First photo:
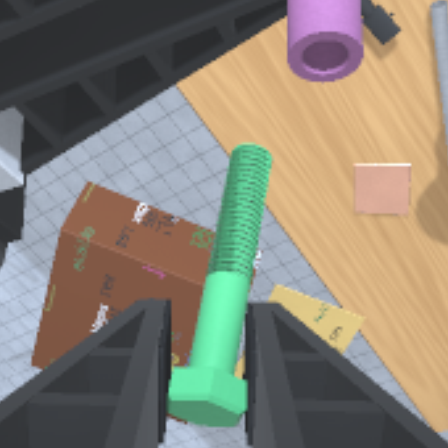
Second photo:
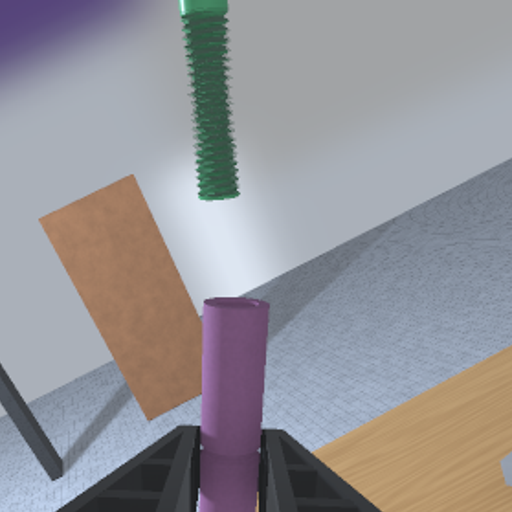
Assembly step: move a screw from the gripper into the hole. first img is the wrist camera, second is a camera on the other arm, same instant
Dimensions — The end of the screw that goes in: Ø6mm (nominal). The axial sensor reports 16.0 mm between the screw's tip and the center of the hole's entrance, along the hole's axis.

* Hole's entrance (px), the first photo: [325, 57]
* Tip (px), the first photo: [251, 156]
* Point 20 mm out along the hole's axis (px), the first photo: [328, 177]
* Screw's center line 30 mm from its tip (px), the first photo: [215, 350]
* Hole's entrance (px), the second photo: [236, 302]
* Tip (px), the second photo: [219, 197]
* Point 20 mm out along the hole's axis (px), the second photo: [242, 167]
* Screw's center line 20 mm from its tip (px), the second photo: [204, 17]
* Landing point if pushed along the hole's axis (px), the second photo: [215, 314]
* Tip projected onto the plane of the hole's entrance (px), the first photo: [252, 61]

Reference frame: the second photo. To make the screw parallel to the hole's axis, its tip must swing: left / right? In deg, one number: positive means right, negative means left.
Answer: -7

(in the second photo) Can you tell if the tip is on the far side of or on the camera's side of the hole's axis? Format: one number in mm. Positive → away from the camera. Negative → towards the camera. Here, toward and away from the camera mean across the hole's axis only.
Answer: -10.0

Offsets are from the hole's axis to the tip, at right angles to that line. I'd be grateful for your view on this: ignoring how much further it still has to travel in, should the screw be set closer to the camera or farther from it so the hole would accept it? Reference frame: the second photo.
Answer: farther

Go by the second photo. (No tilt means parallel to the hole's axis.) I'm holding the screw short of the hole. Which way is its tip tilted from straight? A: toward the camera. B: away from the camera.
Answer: B

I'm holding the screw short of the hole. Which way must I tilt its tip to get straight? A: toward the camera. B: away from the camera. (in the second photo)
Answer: A
